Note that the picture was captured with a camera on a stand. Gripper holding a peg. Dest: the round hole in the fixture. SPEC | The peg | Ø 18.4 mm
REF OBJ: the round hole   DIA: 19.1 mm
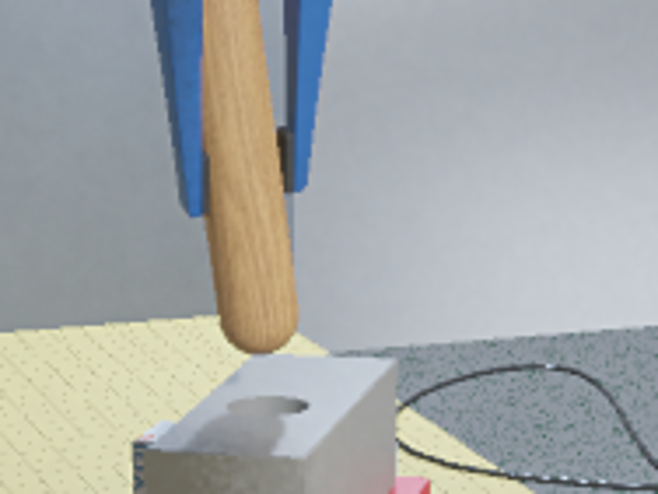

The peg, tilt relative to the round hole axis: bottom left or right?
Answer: Right

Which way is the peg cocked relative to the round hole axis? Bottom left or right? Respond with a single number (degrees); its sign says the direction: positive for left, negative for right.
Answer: -8

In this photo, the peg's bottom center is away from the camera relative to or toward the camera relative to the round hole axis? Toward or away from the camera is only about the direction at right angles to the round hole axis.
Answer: Away
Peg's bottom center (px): (264,353)
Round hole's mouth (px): (268,406)
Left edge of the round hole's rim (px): (226,406)
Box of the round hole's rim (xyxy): [226, 396, 310, 416]
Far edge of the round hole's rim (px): (268,396)
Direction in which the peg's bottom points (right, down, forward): [0.17, 0.91, 0.39]
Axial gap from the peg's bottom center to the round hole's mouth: 9.8 mm
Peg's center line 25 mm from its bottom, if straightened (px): (263,243)
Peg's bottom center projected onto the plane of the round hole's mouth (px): (264,395)
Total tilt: 8°
